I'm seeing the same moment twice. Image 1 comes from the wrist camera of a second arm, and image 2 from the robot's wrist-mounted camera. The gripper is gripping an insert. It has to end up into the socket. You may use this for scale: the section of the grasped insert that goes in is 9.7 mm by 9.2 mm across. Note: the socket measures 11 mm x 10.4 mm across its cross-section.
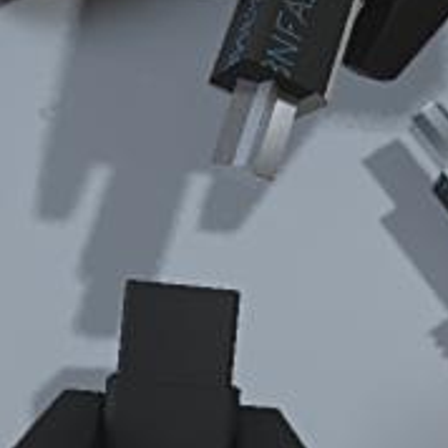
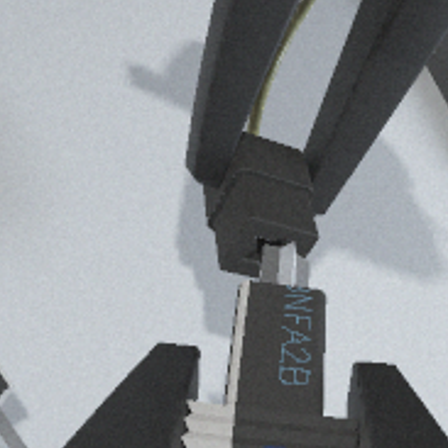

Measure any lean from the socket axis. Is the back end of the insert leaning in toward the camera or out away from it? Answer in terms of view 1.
away
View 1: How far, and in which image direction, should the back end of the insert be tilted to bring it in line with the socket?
11° to the left
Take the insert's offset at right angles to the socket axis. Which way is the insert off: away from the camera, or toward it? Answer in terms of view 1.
toward
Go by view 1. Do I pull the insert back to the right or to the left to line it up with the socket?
left
